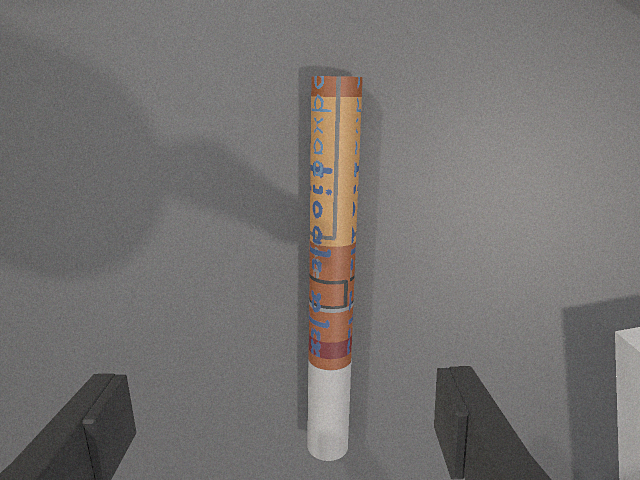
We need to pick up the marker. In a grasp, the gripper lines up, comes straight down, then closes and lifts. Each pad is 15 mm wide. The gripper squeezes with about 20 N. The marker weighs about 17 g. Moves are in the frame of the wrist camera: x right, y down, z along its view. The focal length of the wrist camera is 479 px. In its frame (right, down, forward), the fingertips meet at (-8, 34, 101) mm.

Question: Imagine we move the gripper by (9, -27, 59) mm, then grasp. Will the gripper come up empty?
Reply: Yes.
